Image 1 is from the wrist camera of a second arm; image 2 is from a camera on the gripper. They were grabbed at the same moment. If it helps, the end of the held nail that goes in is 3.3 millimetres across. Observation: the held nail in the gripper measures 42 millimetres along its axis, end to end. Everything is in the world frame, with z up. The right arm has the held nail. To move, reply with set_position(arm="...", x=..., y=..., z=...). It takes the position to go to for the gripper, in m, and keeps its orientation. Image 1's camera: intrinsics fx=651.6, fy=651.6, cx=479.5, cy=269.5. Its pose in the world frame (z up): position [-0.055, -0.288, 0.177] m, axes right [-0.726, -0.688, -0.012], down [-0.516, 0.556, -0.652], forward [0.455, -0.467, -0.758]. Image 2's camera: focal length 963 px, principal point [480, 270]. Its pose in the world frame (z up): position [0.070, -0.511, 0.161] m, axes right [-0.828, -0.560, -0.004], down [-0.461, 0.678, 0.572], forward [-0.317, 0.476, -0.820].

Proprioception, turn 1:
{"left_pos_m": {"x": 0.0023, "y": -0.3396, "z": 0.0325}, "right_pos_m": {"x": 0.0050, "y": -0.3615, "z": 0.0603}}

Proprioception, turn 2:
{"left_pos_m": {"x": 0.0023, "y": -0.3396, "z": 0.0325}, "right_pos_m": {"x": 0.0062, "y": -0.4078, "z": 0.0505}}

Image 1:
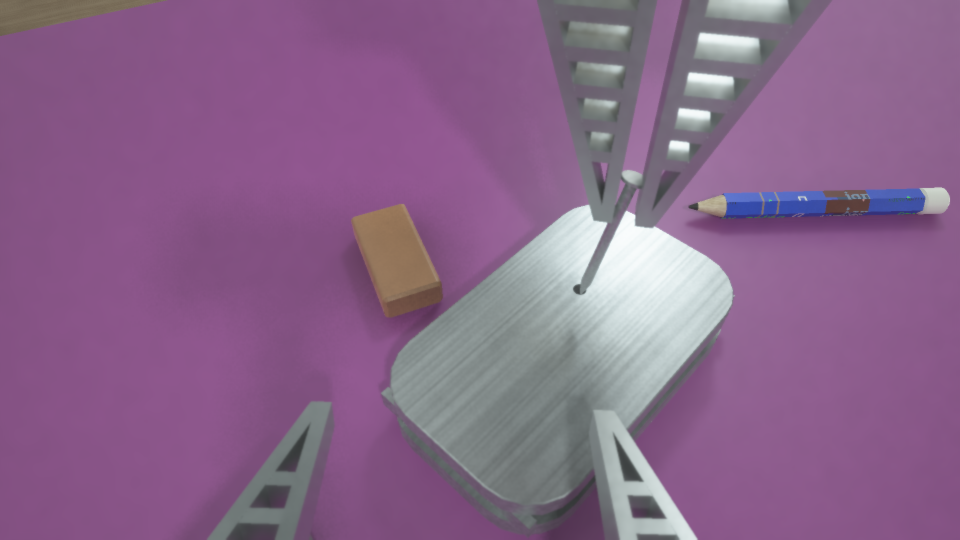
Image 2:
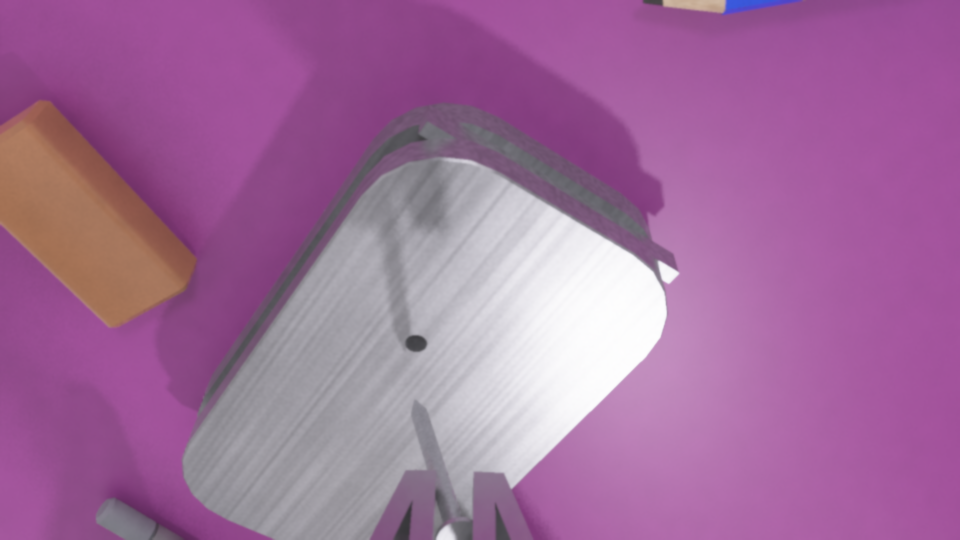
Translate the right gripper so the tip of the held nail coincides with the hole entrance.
set_position(arm="right", x=0.0107, y=-0.4145, z=0.0429)
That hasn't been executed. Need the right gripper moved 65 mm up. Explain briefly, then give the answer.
Now at {"x": 0.0062, "y": -0.4078, "z": 0.0505}
Move by {"x": 0.0000, "y": 0.0000, "z": 0.0650}
x: 0.0062 + 0.0000 = 0.0062
y: -0.4078 + 0.0000 = -0.4078
z: 0.0505 + 0.0650 = 0.1155
=> set_position(arm="right", x=0.0062, y=-0.4078, z=0.1155)
